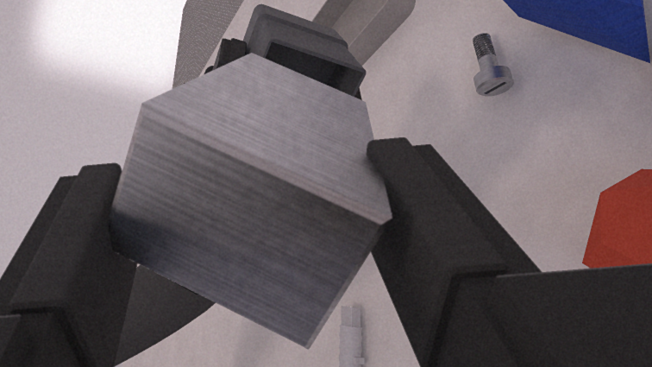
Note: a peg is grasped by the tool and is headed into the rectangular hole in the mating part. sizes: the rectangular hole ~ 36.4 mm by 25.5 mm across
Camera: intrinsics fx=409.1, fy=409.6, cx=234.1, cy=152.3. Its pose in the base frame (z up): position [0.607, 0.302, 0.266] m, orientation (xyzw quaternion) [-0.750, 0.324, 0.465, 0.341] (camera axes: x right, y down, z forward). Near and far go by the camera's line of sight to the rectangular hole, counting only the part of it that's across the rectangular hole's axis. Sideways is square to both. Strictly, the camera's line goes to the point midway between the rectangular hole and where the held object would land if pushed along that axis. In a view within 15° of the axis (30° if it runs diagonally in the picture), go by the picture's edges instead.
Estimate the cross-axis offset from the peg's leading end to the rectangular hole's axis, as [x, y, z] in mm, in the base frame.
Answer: [-0.3, -1.6, -10.3]

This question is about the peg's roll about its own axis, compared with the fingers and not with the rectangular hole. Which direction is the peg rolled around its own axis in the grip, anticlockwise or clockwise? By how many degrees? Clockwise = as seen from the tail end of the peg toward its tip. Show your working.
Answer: Across its tip, its midline runs from (240, 92) to (342, 137)
Square in the fingers, that would run from (237, 116) to (348, 112)
So it's rolled about 26° clockwise
Answer: Clockwise, 26°

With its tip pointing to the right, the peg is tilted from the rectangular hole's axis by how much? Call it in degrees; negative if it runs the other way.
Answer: 10

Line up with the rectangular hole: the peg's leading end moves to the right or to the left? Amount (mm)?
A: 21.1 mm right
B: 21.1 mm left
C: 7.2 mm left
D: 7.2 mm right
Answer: D

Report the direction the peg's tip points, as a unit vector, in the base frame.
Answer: [-0.09, 0.88, -0.47]

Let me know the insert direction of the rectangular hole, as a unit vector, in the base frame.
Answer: [0.00, 0.99, -0.15]

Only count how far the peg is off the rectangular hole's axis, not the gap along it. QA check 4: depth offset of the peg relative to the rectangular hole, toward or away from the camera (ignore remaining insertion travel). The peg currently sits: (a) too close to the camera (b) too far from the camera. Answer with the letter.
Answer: a

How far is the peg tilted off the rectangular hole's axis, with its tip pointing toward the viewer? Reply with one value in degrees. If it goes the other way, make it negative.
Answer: -18

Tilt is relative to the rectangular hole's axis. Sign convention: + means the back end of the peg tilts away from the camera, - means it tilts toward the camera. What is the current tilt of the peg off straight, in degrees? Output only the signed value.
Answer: -18

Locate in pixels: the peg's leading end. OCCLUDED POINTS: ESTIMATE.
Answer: (290, 114)

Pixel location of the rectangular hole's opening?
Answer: (304, 89)

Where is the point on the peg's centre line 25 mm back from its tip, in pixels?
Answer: (278, 137)

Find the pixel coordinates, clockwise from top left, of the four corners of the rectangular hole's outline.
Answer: (271, 41), (363, 72), (333, 131), (247, 105)

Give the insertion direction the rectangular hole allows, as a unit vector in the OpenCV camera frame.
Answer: [-0.03, -0.52, 0.85]

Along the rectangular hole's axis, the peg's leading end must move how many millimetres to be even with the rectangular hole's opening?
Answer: 29.4 mm

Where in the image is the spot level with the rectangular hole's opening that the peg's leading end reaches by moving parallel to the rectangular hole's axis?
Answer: (279, 79)

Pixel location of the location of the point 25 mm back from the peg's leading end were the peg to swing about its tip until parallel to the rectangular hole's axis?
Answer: (305, 157)
